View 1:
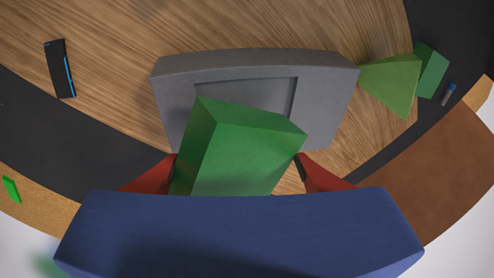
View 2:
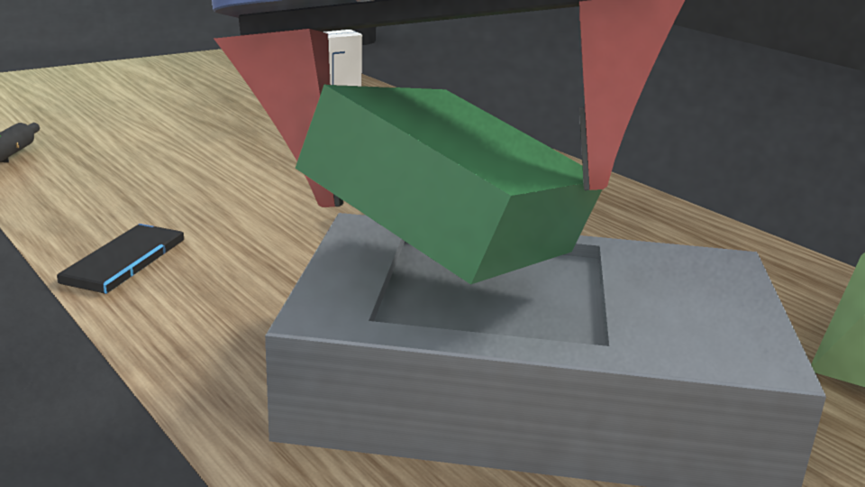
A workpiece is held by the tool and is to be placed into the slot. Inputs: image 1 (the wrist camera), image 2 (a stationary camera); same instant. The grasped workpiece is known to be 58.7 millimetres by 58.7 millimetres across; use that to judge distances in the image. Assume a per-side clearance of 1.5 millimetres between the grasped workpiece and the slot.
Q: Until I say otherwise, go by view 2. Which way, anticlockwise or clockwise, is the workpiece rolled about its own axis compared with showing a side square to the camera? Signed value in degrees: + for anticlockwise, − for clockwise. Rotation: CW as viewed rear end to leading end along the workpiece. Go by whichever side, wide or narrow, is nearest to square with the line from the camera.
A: -27

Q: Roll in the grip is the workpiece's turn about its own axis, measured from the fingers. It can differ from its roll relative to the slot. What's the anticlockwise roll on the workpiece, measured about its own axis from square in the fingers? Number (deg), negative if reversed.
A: -26

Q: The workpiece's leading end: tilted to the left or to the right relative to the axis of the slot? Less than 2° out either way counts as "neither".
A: Left

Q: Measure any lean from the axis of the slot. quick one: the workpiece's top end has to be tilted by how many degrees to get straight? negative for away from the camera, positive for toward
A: +3°

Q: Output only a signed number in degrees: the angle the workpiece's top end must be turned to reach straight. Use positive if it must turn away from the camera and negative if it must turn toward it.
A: -3

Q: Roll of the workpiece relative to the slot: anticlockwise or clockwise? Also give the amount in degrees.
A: 28° clockwise

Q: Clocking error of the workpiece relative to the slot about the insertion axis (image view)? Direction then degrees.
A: CW 28 deg

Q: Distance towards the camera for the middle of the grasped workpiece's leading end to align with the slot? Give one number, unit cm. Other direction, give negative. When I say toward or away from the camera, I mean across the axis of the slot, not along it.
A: -0.26

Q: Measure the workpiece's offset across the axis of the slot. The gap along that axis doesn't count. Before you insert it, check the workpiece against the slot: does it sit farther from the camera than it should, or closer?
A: Closer

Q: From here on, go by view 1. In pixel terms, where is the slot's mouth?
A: x=246, y=120

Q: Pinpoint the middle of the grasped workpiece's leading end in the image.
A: x=226, y=150

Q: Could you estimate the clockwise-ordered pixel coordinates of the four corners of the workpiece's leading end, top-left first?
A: x=196, y=95, x=282, y=114, x=244, y=182, x=169, y=188

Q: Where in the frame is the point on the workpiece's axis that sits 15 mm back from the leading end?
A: x=238, y=167

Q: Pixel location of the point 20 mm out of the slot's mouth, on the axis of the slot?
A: x=253, y=141

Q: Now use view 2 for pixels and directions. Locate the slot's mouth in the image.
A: x=495, y=279

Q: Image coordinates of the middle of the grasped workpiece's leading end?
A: x=440, y=212

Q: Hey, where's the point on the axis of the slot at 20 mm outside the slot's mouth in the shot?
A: x=500, y=215

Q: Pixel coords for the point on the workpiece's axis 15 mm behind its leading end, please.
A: x=461, y=163

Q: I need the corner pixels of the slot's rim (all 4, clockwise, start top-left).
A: x=405, y=227, x=599, y=245, x=609, y=346, x=368, y=320

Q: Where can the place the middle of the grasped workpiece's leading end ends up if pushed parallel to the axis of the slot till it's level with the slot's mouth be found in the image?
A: x=436, y=279

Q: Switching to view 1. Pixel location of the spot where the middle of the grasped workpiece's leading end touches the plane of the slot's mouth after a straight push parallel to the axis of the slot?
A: x=222, y=127

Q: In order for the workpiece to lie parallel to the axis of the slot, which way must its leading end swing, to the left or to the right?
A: Right

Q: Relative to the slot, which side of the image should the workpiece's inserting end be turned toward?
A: Right
